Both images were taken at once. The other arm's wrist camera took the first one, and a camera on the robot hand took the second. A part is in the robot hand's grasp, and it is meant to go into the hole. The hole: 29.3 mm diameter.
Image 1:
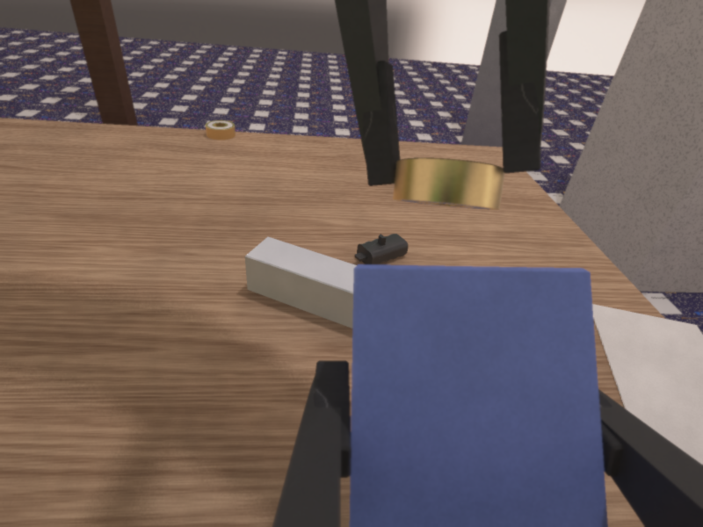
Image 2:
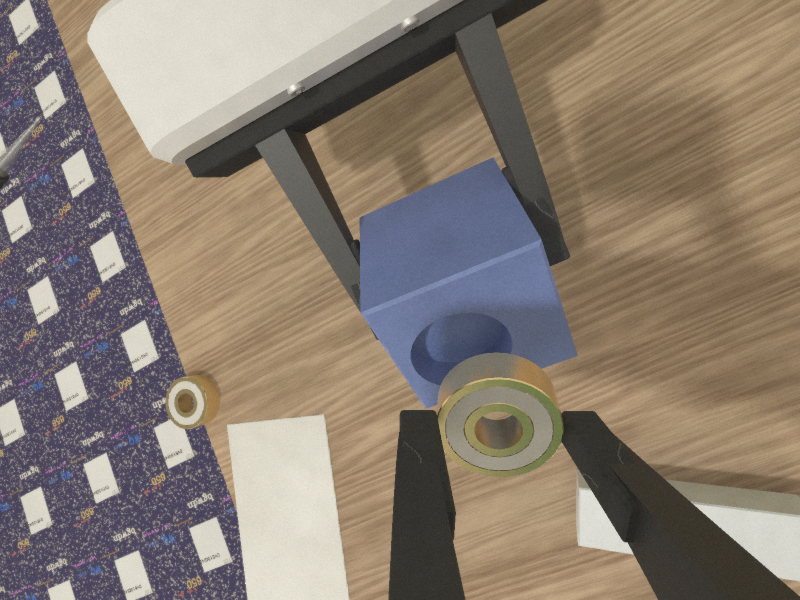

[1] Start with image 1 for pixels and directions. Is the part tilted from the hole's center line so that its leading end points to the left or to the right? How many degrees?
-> 9° left

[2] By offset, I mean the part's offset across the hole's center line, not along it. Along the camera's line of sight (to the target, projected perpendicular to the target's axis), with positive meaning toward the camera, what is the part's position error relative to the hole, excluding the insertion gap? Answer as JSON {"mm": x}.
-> {"mm": 1.7}

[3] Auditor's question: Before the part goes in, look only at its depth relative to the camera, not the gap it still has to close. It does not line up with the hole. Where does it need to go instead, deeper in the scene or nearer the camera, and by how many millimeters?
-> Deeper in the scene, 1.7 mm

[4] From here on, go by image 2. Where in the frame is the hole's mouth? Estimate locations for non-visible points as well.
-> (461, 352)

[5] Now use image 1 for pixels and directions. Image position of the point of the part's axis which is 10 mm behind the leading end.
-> (449, 168)

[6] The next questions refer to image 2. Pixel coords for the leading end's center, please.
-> (496, 402)

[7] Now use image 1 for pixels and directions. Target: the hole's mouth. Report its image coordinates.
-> (466, 280)

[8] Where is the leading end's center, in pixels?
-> (444, 204)

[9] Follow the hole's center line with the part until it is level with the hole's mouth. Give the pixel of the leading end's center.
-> (445, 279)

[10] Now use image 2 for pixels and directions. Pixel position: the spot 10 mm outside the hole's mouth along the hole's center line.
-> (467, 378)

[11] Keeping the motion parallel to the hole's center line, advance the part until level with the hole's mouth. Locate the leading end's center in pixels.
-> (479, 344)

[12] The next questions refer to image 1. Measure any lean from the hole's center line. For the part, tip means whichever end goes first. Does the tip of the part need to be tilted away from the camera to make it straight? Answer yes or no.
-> no

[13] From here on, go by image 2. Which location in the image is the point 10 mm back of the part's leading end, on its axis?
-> (498, 429)

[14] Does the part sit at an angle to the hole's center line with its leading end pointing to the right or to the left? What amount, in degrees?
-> 7° right
